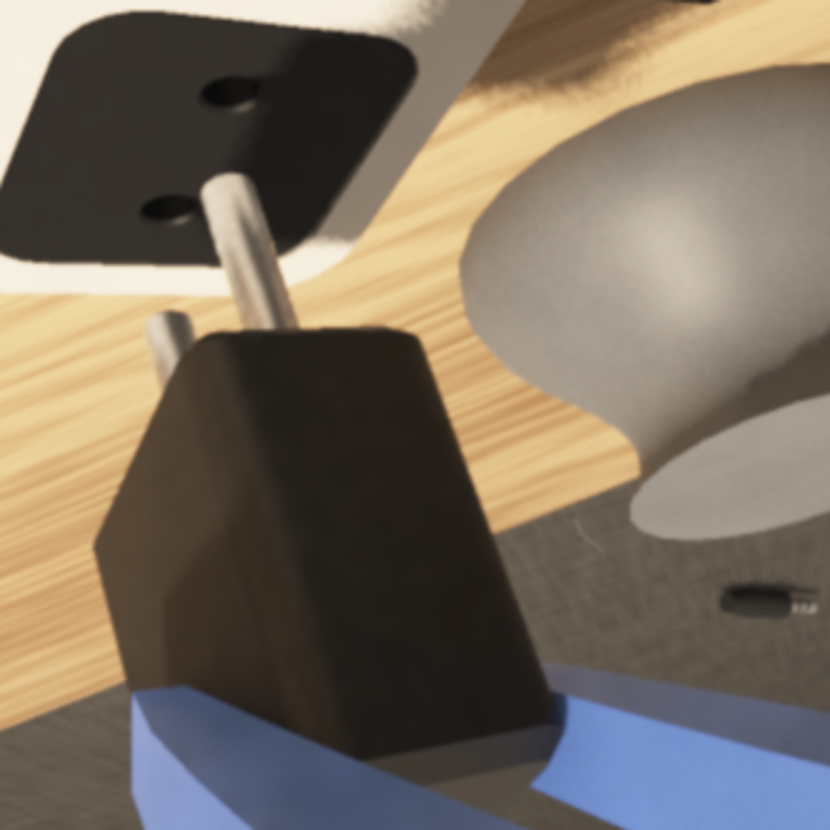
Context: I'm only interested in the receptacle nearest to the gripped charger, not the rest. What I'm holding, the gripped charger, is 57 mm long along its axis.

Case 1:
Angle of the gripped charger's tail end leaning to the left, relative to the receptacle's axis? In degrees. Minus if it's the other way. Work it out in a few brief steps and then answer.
Tip at [194, 256]
30 mm back along its center line: [284, 550]
If it were straight, that would be at [256, 571]
The difference has a component of 31.5 px to the right
At about 12.94 px/mm, that's 31.5 / 12.94 = 2.4 mm
Its tail end leans asin(2.4 / 30) = 5° that way, so its tip points to the left
=> -5
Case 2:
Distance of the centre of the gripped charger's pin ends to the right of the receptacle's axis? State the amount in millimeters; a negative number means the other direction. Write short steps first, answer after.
Tip at [194, 256], receptacle at [199, 155]
Gap along the axis ≈ 12.0 mm
Pushed straight in, it lands at [172, 143]
Its miss has a component of 23.4 px to the left
Scale that way ≈ 11.43 px/mm
Offset = 23.4 / 11.43 = 2.0 mm
=> -2.0
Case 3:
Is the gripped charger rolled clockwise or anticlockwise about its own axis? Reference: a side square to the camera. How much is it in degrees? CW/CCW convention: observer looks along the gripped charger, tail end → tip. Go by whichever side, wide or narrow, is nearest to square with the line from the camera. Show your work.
Across its tip, its midline runs from [171, 256] to [218, 255]
Square to the camera, that would run from [170, 262] to [218, 249]
So it's rolled about 25° clockwise
=> clockwise, 25°
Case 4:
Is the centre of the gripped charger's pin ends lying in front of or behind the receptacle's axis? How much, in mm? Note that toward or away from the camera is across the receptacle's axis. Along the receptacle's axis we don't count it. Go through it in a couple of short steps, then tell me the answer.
Tip at [194, 256], receptacle at [199, 155]
Gap along the axis ≈ 12.0 mm
Pushed straight in, it lands at [172, 143]
Its miss has a component of 15.8 px toward the viewer
Scale that way ≈ 6.07 px/mm
Offset = 15.8 / 6.07 = 2.6 mm
=> in front, 2.6 mm
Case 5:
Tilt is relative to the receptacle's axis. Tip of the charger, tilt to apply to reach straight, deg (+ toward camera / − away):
6°
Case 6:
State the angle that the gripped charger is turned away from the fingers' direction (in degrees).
54°
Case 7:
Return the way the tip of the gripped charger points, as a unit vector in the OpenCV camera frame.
[-0.39, -0.81, 0.45]
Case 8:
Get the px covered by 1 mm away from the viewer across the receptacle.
6.0
